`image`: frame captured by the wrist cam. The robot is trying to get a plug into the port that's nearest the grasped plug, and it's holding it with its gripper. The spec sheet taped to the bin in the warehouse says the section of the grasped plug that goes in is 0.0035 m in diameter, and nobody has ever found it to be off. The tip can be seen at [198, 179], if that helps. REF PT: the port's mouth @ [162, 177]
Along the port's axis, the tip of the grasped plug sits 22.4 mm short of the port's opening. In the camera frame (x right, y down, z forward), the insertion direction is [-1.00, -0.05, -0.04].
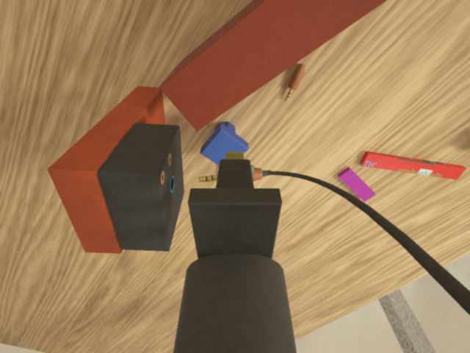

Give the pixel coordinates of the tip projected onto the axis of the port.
[199, 179]

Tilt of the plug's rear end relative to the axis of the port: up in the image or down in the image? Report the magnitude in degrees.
9° up

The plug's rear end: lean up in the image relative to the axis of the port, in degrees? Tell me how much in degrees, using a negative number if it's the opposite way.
+9

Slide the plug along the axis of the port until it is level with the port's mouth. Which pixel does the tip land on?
[161, 177]

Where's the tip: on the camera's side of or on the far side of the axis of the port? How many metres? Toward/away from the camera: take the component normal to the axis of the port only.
Unclear from this view: probably between 0.011 m to the camera's side and 0.001 m to the camera's side. I'd look again from closer, or from another side.

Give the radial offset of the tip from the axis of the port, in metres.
0.003
